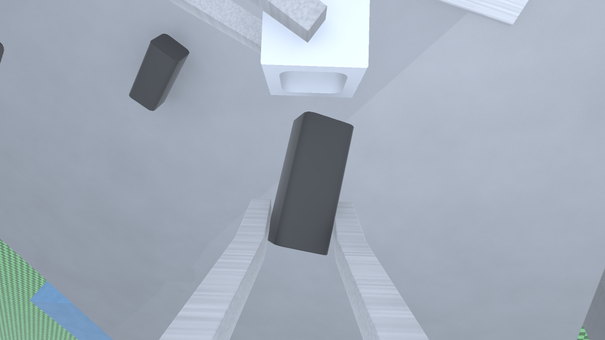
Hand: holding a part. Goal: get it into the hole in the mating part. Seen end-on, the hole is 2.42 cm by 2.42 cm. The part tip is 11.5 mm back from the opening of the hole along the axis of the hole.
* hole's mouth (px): (312,83)
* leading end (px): (322,123)
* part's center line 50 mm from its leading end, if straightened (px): (319,242)
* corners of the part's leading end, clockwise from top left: (291,121), (307,109), (357,126), (335,135)

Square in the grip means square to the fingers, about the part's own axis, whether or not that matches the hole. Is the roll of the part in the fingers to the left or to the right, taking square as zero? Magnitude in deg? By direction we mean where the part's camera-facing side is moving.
right, 17.8°
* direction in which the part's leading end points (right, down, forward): [0.22, -0.96, 0.15]
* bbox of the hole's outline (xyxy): [278, 70, 349, 93]
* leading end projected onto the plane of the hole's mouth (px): (323,97)

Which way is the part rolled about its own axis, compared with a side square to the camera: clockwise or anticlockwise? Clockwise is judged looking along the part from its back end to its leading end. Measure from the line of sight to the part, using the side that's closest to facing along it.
clockwise

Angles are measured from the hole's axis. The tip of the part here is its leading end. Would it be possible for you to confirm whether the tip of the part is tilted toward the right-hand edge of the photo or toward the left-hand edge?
It is tilted toward the right-hand edge.

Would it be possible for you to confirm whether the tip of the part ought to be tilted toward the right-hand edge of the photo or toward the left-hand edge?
It ought to be tilted toward the left-hand edge.
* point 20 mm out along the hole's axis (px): (310,135)

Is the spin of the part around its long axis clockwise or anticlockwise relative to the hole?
clockwise

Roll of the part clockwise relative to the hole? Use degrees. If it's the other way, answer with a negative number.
+17.4

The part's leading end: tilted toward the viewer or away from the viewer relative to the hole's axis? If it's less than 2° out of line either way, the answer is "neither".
away

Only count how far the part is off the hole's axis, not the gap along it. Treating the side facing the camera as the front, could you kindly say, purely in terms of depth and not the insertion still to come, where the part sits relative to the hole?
Behind it

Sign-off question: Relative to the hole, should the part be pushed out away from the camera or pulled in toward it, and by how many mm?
In toward the camera, 18.3 mm
